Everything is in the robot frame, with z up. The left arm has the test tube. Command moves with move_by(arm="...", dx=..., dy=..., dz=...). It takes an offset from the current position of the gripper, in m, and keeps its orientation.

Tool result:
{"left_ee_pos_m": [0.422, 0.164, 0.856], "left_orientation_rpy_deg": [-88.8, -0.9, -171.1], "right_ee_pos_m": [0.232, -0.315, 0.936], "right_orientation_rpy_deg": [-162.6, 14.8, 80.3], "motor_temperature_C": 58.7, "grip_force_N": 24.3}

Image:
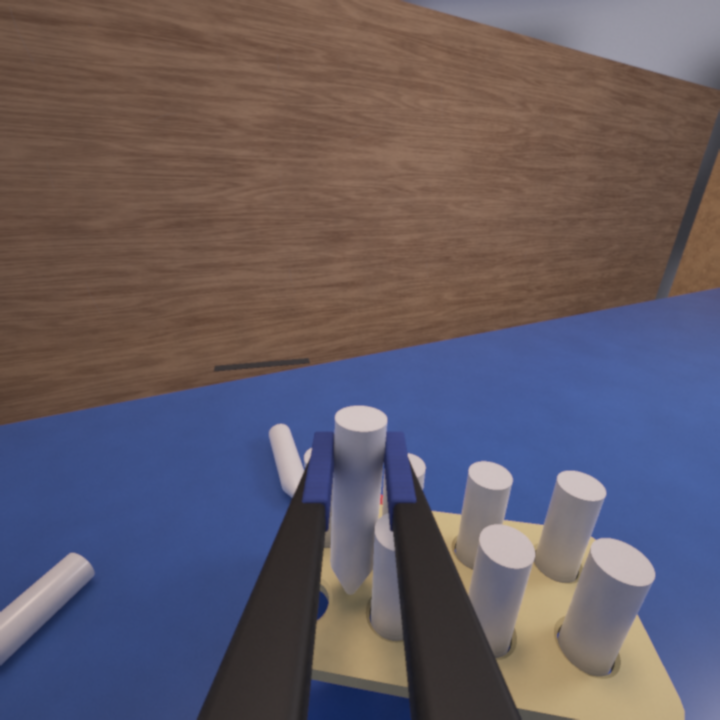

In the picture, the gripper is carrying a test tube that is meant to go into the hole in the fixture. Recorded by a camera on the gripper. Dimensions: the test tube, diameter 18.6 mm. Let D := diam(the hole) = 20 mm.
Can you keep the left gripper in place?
move_by(arm="left", dx=0.000, dy=0.000, dz=0.000)
